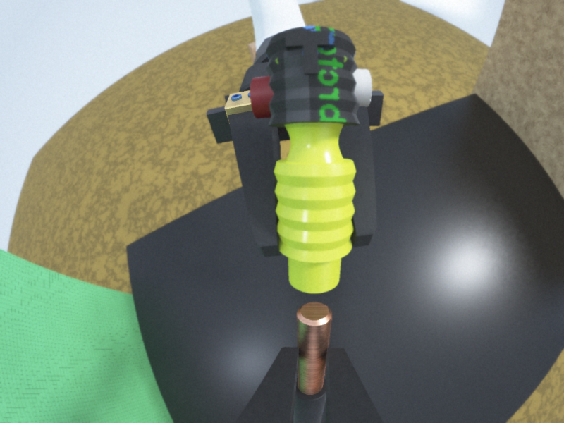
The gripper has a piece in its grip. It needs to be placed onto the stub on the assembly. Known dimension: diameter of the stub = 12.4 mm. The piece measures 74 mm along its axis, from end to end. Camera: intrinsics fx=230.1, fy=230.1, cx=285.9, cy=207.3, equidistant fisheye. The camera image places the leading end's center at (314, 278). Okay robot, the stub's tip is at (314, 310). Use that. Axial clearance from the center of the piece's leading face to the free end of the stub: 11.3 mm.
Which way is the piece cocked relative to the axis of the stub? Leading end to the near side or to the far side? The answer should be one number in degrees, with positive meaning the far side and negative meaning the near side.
1

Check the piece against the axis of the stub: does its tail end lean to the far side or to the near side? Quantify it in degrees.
1° to the near side

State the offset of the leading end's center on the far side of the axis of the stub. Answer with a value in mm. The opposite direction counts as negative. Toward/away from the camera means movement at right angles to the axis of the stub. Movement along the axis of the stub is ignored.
4

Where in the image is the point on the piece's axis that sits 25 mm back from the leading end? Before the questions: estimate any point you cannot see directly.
(315, 207)

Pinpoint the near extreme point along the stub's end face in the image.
(314, 320)

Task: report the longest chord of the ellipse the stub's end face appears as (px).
28

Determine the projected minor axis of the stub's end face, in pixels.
18

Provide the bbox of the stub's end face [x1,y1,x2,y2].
[300, 302, 328, 320]

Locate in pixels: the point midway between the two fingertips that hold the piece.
(317, 246)

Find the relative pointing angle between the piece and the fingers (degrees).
56

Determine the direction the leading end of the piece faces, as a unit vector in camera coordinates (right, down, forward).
[0.03, 0.96, 0.29]

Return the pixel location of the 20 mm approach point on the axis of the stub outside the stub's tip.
(316, 262)

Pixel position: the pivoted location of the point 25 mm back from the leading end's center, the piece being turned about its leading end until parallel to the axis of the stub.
(314, 207)

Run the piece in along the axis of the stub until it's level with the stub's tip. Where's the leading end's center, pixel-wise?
(313, 303)
